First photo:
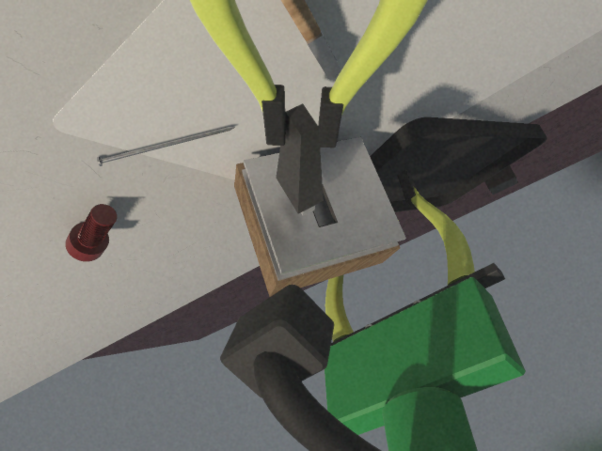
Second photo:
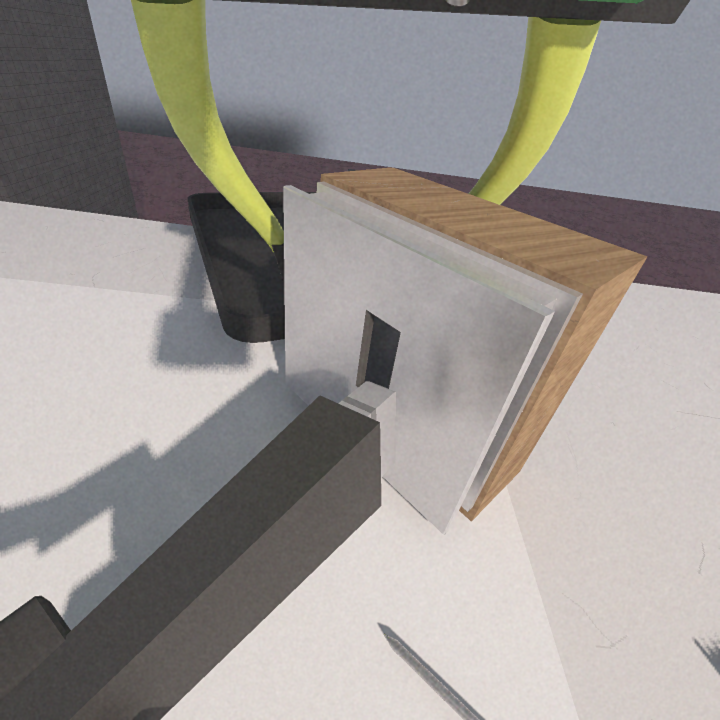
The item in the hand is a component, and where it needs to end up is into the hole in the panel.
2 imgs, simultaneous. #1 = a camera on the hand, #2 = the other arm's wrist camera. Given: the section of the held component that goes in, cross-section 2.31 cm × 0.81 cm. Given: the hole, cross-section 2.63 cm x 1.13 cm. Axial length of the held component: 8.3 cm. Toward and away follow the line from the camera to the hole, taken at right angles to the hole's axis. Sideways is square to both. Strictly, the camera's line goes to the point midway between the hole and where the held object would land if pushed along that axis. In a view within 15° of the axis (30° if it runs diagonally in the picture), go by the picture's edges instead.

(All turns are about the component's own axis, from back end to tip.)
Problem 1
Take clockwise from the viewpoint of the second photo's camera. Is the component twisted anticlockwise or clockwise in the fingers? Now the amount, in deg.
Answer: 32° anticlockwise
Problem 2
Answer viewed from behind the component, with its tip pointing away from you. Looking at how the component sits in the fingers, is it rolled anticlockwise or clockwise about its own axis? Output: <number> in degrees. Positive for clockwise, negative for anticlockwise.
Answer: -32
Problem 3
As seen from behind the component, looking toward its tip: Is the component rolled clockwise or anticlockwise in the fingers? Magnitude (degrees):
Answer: 32° anticlockwise
